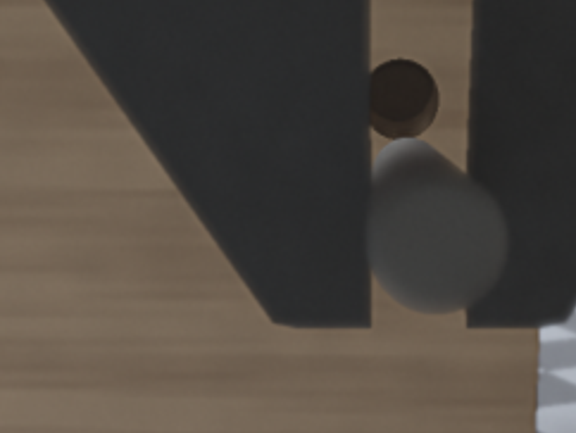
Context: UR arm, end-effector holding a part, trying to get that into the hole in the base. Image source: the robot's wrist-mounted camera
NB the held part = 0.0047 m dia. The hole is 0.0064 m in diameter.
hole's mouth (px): [400, 99]
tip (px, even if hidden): [408, 176]
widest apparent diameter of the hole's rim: 82 px
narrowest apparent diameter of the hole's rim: 77 px
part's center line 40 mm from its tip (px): [429, 225]

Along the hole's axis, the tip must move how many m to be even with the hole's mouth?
Hard to tell when looking along the axis: about 0.0290 to 0.0440 m. A side view would settle it.
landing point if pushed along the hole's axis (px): [402, 123]
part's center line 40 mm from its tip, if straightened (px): [424, 312]

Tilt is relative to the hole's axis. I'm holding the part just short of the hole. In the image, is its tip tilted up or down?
Down

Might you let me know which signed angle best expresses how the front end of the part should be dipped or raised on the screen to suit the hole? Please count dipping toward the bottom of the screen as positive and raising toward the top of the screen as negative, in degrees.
-5°

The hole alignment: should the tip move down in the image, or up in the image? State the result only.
up
